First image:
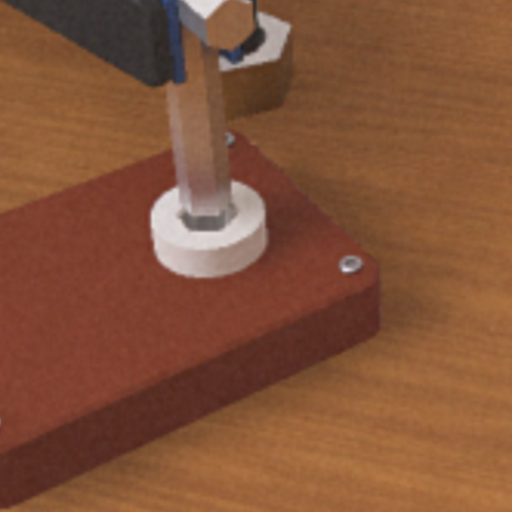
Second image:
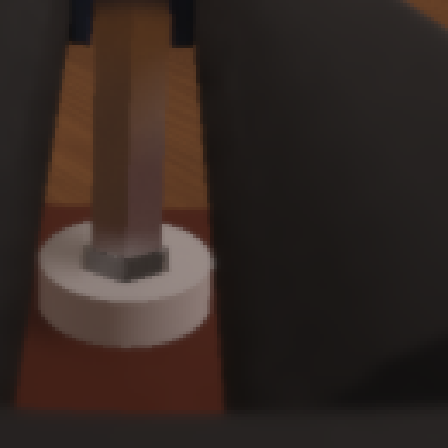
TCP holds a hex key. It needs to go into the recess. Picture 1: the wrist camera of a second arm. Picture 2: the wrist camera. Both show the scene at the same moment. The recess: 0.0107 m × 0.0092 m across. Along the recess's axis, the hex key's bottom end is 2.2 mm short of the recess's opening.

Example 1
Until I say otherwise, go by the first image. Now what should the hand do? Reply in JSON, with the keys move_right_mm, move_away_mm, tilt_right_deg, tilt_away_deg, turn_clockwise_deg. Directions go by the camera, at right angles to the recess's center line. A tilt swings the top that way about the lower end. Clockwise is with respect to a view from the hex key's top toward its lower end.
{"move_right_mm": 0.0, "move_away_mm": 0.1, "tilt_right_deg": 0, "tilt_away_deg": 0, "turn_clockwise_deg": 0}
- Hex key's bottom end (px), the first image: [206, 204]
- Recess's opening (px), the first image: [207, 213]
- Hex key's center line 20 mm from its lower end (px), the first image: [196, 115]
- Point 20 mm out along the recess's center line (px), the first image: [197, 124]
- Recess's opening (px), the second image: [125, 258]
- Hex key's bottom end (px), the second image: [126, 243]
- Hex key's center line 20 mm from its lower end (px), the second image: [130, 99]
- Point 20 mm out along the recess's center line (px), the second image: [130, 116]
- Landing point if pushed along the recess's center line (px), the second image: [125, 258]
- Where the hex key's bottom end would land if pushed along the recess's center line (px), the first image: [207, 213]
